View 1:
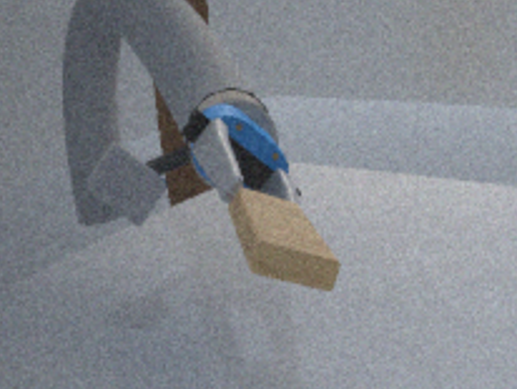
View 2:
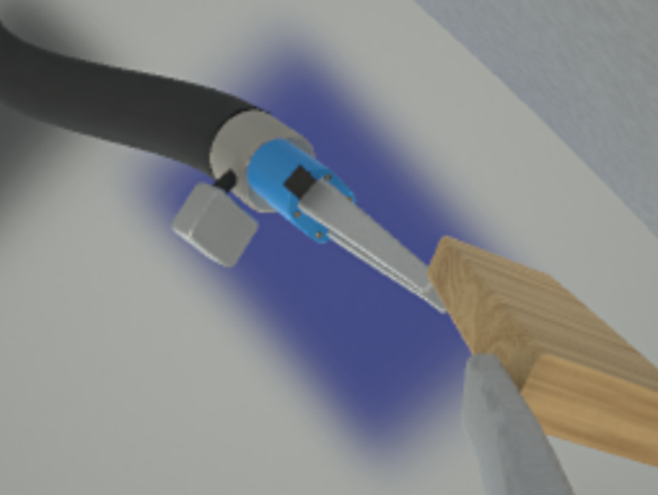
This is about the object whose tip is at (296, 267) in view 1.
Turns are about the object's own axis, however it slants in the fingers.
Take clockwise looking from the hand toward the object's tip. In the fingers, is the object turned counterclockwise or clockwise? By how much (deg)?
Clockwise, 19.5°
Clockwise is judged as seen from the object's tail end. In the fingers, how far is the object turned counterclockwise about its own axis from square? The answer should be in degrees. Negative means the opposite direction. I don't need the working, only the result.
-19.5
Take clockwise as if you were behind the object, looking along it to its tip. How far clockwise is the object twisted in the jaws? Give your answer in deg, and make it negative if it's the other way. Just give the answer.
19.5
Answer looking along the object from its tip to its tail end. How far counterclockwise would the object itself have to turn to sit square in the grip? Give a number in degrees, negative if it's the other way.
-19.5
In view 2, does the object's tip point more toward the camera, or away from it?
Away
